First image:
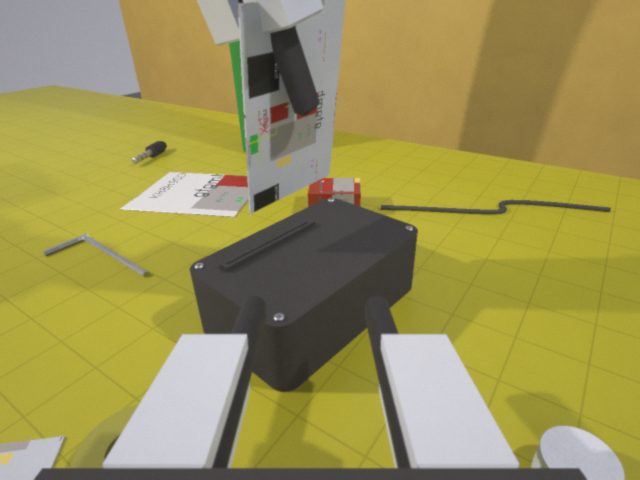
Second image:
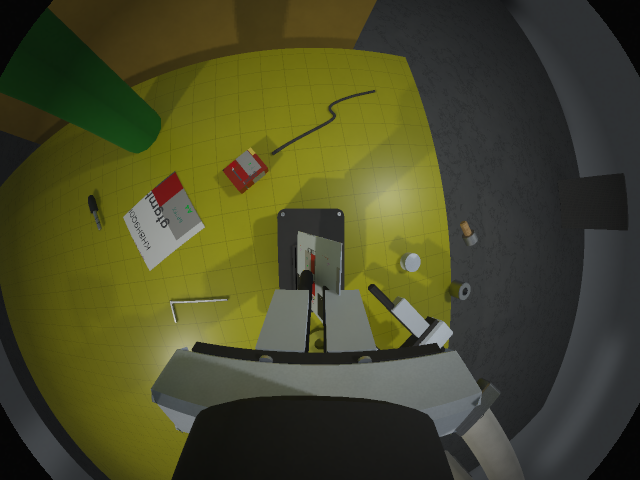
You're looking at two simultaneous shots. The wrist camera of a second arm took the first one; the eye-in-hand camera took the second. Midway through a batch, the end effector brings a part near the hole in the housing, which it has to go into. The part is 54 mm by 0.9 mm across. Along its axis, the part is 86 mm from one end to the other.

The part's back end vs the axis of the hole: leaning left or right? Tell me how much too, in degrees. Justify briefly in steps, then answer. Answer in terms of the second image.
Tip at (298, 262)
50 mm back along its center line: (316, 277)
If it were straight, that would be at (303, 273)
The difference has a component of 13.4 px right
At about 1.52 px/mm, that's 13.4 / 1.52 = 8.8 mm
Its back end leans asin(8.8 / 50) = 10° that way, so its tip points left
Answer: right, 10 deg
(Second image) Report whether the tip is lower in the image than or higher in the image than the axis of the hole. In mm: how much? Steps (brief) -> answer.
Tip at (298, 262), hole at (296, 275)
Gap along the axis ≈ 20.9 mm
Pushed straight in, it lands at (296, 258)
Its miss has a component of 16.5 px up in the image
Scale that way ≈ 1.02 px/mm
Offset = 16.5 / 1.02 = 16.2 mm
Answer: higher, 16.2 mm
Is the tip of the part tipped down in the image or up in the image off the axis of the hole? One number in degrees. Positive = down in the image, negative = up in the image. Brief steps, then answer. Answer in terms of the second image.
Tip at (298, 262)
50 mm back along its center line: (316, 277)
If it were straight, that would be at (303, 273)
The difference has a component of 4.3 px down in the image
At about 1.49 px/mm, that's 4.3 / 1.49 = 2.9 mm
Its back end leans asin(2.9 / 50) = 3° that way, so its tip points up in the image
Answer: -3
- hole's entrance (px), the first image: (270, 240)
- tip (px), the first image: (292, 192)
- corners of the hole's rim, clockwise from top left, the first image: (227, 262), (306, 221), (307, 222), (229, 263)
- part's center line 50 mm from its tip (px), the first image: (295, 93)
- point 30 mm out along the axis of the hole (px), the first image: (265, 185)
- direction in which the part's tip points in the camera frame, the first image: [-0.06, 0.77, 0.64]
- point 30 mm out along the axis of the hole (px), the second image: (298, 282)
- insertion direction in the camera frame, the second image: [-0.17, -0.05, 0.98]
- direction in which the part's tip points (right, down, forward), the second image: [-0.34, -0.11, 0.93]
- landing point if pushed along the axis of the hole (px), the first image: (294, 229)
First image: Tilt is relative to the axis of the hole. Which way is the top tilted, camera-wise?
Toward the camera.
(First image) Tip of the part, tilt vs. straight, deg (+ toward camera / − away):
-10°
